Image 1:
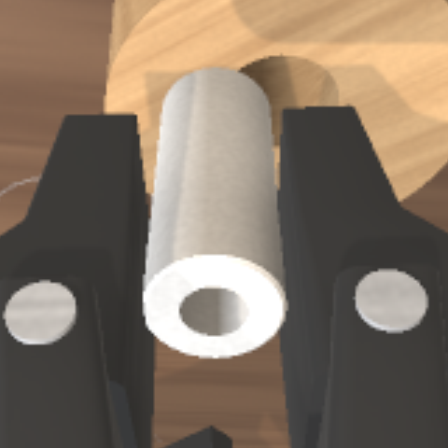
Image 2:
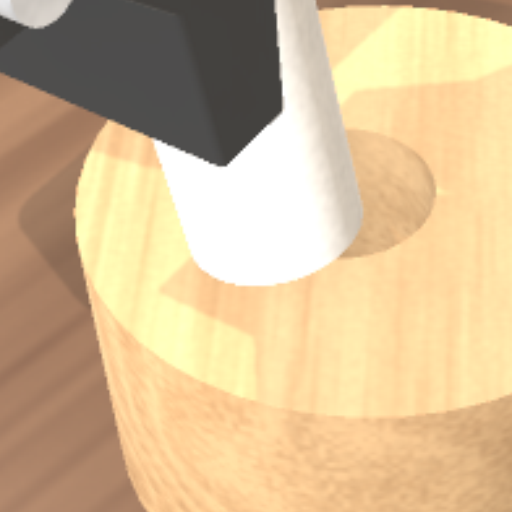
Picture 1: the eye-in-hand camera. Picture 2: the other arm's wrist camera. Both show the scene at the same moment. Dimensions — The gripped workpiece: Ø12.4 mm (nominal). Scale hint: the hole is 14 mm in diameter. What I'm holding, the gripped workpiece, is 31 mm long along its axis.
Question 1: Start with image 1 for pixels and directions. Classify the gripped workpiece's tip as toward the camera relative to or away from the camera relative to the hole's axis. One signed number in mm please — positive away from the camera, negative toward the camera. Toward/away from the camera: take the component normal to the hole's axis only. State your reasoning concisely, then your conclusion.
Image 1: tip at (216, 115), hole at (278, 103)
Image 2: tip at (275, 225), hole at (340, 191)
Let g be the gap along the axis, d the offset away from image 1's camera, and s the offset to the right in image 1
s ≈ -7.3 mm
In image 1 it looks 0.5 mm out along the axis: 0.66 g + 0.75 d + 0.04 s = 0.5
In image 2 it looks -2.2 mm out along the axis: 0.74 g - 0.34 d + 0.58 s = -2.2
Solving: g = 2.3 mm, d = -1.0 mm
Answer: -1.0
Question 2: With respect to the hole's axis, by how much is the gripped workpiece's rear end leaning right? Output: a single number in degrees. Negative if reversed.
-1
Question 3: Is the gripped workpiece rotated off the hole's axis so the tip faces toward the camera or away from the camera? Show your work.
If it were straight, the gripped workpiece would be seen about 42° from end-on
It's seen about 32° from end-on
Its rear end leans 42 - 32 = 10° toward the camera, so its tip points away from the camera
Answer: away
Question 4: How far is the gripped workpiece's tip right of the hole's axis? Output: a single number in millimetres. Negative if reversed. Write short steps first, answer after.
Tip at (216, 115), hole at (278, 103)
Gap along the axis ≈ 2.3 mm
Pushed straight in, it lands at (215, 102)
Its miss has a component of 63.0 px left
Scale that way ≈ 8.62 px/mm
Offset = 63.0 / 8.62 = 7.3 mm
Answer: -7.3
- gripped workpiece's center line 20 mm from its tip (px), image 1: (215, 228)
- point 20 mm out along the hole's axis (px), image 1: (294, 235)
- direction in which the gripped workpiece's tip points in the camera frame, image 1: [0.00, -0.62, 0.78]
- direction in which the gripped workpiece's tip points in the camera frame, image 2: [0.17, 0.65, 0.74]
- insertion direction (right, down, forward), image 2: [0.02, 0.61, 0.79]
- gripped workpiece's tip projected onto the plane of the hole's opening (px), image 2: (277, 249)
